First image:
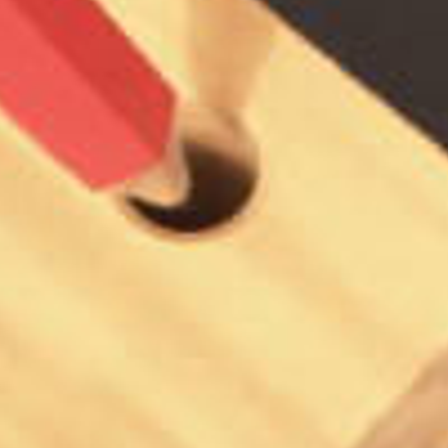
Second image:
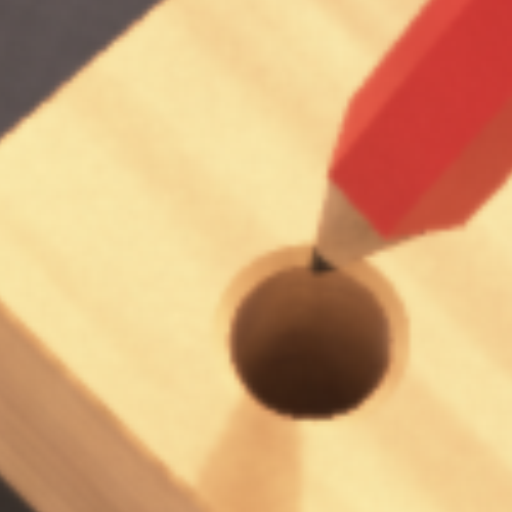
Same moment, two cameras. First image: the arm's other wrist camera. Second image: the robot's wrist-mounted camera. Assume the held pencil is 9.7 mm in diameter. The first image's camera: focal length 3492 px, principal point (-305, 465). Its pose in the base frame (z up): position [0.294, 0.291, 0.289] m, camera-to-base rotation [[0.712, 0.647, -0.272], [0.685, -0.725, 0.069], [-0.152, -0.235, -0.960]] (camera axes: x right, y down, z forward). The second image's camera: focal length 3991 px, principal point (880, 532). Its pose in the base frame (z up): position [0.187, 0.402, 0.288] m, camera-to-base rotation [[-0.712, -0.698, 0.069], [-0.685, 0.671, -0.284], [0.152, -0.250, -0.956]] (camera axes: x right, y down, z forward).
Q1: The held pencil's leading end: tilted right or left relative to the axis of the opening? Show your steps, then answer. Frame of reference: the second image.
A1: Leading end at (317, 267)
30 mm back along its center line: (460, 101)
If it were straight, that would be at (326, 94)
The difference has a component of 134.2 px right
At about 18.48 px/mm, that's 134.2 / 18.48 = 7.3 mm
Its top leans asin(7.3 / 30) = 14° that way, so its leading end points left
Answer: left
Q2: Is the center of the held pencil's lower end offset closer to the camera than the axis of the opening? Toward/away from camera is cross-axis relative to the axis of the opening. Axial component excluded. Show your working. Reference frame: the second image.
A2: The second image: leading end at (317, 267), opening at (311, 337)
The first image: leading end at (187, 204), opening at (188, 161)
Let g be the gap along the axis, d the offset away from the second image's camera, and s the offset to the right in the second image
s ≈ 0.1 mm
In the second image it looks 4.3 mm out along the axis: 0.3 g + 0.96 d = 4.3
In the first image it looks -3.0 mm out along the axis: 0.32 g - 0.95 d + 0.03 s = -3.0
Solving: g = 2.0 mm, d = 3.8 mm
Answer: no
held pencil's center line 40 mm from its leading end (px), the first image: (13, 21)
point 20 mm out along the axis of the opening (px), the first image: (183, 64)
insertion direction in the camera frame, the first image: [0.15, 0.24, 0.96]
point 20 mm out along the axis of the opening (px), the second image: (316, 233)
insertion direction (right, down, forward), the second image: [-0.15, 0.25, 0.96]
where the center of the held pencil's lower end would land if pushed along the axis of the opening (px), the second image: (316, 278)
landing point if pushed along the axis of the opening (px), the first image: (187, 213)
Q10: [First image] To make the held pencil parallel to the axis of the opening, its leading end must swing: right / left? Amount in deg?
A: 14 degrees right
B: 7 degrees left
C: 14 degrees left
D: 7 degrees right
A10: C
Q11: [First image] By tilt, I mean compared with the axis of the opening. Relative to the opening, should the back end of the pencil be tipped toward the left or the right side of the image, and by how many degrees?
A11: Toward the right side, 14 degrees
